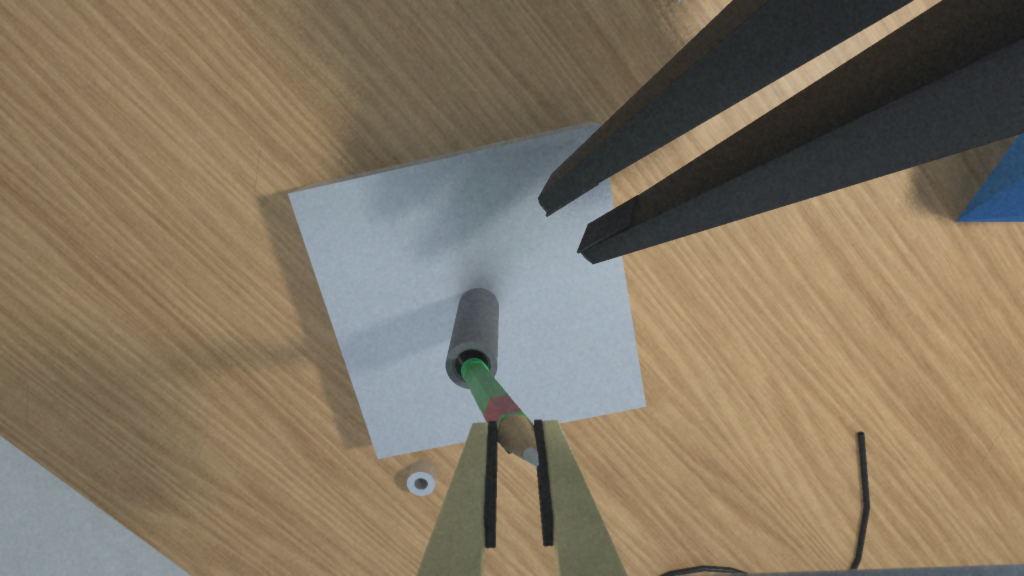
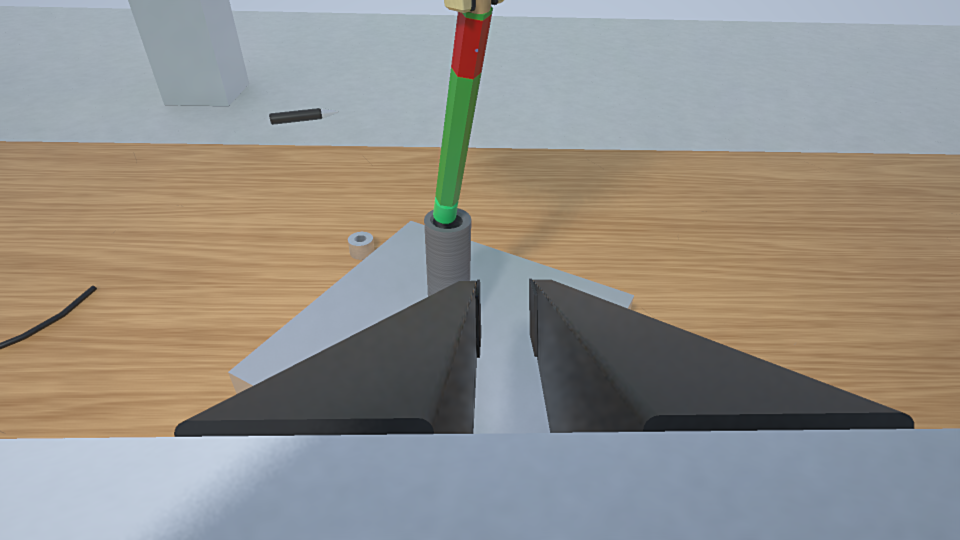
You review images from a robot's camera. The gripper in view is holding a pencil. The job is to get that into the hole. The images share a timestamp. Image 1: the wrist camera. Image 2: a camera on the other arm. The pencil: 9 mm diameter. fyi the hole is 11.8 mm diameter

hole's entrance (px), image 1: (471, 365)
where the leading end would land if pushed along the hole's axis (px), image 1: (473, 368)
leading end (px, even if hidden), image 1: (473, 370)
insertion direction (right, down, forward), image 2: [-0.02, 0.79, 0.62]
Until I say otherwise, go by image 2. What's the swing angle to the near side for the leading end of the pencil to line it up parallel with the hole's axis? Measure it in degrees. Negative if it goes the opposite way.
+18.8
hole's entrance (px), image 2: (447, 219)
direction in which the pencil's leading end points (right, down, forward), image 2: [-0.15, 0.54, 0.83]
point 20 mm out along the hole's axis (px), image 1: (468, 393)
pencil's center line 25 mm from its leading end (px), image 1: (481, 382)
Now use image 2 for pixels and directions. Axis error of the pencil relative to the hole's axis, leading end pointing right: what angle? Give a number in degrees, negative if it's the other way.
-6.2
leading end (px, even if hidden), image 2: (444, 216)
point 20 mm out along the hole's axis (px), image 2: (446, 173)
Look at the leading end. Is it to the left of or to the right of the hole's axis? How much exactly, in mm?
1 mm left
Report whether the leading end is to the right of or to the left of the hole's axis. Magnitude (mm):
1 mm left
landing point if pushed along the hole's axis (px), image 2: (444, 219)
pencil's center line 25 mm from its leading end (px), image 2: (451, 171)
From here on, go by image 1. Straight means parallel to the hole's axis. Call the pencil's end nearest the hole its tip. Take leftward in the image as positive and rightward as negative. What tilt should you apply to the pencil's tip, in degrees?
-6.6°
